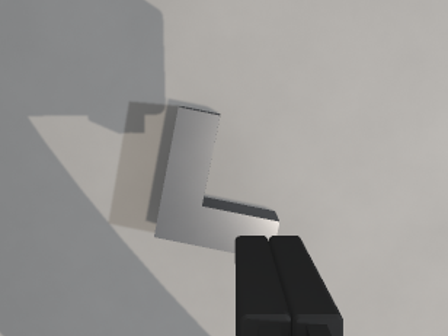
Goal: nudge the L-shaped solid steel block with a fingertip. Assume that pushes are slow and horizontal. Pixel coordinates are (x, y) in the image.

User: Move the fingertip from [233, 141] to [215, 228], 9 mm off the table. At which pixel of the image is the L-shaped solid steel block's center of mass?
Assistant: [206, 194]

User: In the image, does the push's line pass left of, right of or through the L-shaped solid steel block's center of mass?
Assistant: Right of it

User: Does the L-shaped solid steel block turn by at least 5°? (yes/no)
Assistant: yes
